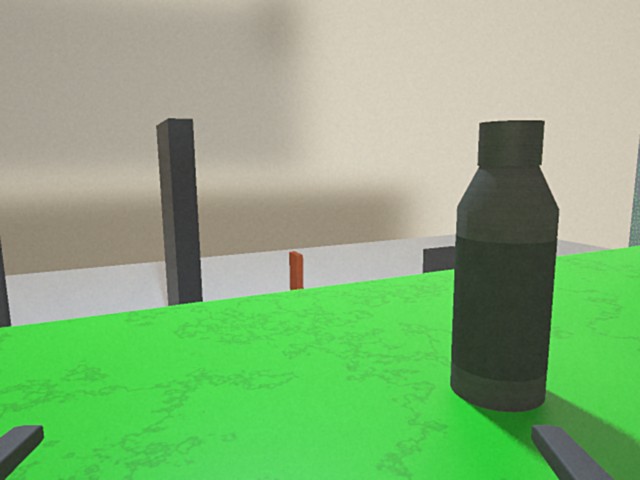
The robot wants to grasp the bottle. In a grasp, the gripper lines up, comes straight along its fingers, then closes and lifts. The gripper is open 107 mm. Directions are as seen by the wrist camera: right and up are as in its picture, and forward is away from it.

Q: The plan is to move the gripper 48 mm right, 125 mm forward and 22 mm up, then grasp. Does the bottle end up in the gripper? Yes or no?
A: No

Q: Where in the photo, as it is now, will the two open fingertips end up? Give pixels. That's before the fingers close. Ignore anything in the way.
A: (291, 281) and (515, 280)

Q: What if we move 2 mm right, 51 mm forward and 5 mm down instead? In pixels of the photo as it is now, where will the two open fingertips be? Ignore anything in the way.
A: (139, 384) and (468, 384)

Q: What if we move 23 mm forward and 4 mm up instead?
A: (93, 383) and (492, 382)

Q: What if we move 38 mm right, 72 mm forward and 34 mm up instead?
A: (258, 263) and (549, 261)

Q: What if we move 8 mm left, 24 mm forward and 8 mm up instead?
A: (66, 366) and (463, 365)
